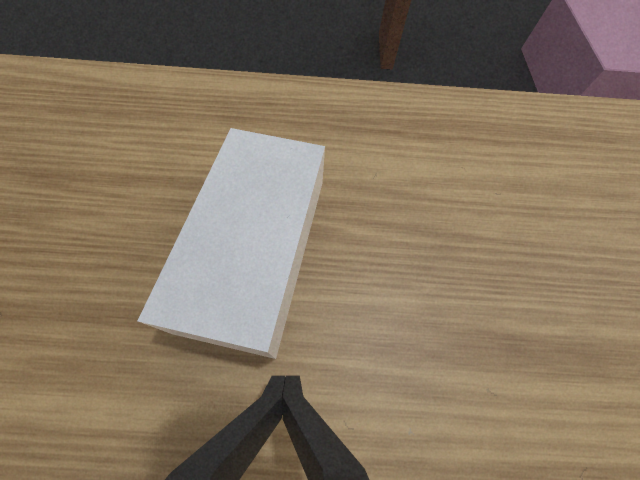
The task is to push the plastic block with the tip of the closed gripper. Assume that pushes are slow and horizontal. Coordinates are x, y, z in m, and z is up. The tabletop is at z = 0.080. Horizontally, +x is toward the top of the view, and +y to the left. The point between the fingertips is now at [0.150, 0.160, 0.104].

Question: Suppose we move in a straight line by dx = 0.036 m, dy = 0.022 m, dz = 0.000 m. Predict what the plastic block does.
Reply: It slides, and turns clockwise by about 10° (seen from above).
